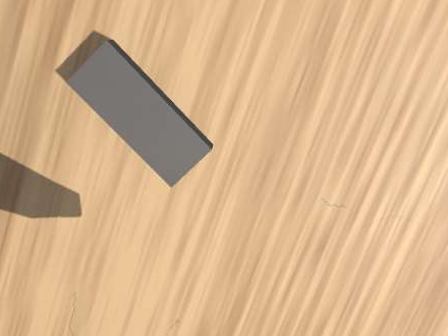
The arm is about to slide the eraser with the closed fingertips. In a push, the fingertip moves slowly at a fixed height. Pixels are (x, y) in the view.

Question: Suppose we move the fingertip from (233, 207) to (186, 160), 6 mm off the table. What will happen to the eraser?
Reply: It slides along with almost no turn.
